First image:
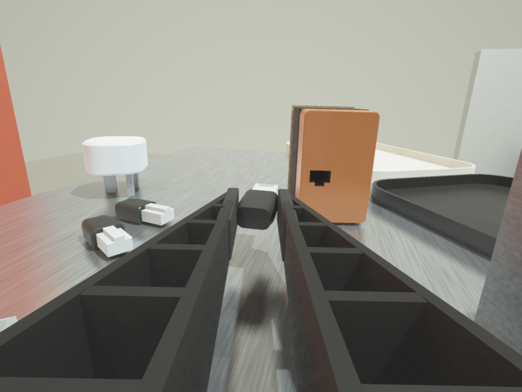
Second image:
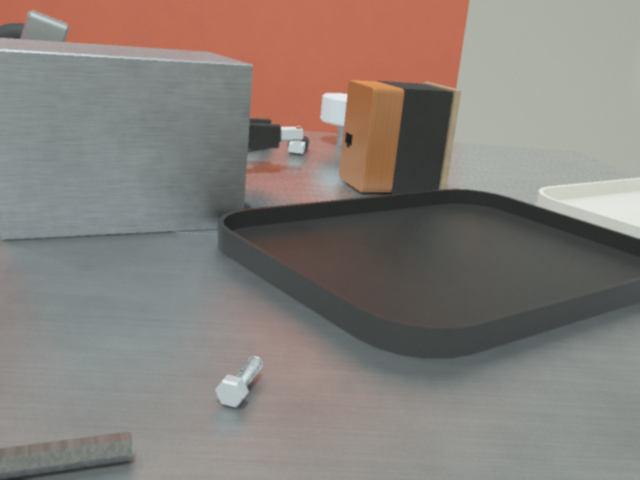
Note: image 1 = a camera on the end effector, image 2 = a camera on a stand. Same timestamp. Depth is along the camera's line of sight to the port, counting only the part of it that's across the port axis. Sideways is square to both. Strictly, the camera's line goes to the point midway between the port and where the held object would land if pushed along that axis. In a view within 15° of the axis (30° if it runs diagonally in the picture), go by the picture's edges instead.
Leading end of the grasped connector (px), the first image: [266, 190]
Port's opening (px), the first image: [320, 176]
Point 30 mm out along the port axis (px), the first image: [331, 190]
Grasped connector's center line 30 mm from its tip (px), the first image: [255, 213]
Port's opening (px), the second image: [348, 138]
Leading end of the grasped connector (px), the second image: [301, 132]
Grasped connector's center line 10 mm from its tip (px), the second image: [287, 133]
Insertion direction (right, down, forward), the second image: [0.94, -0.02, 0.35]
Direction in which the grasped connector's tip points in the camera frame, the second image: [0.99, -0.03, 0.15]
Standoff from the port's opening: 22.5 mm
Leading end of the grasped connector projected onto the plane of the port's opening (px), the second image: [331, 133]
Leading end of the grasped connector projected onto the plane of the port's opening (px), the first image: [266, 179]

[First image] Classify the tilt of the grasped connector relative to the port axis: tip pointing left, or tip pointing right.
Right

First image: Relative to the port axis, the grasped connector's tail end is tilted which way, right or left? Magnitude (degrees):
Left, 11.4°

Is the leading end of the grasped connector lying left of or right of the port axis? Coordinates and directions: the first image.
Left

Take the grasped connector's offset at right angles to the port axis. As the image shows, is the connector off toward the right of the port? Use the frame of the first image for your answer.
No

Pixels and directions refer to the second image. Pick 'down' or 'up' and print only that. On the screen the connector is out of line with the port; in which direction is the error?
up
